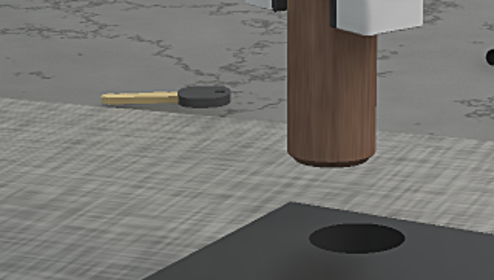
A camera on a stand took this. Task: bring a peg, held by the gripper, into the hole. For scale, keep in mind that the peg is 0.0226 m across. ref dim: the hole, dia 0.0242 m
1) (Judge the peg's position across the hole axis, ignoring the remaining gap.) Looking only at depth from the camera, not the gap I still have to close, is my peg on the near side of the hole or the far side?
It's on the far side.

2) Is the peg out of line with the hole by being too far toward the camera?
No

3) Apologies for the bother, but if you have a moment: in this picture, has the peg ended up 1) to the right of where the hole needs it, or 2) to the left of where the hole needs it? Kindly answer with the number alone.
2

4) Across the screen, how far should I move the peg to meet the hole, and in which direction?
6.5 mm to the right

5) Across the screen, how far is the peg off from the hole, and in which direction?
6.5 mm to the left

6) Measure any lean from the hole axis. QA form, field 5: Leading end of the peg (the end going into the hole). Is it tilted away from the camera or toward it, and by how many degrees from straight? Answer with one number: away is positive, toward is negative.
-2°
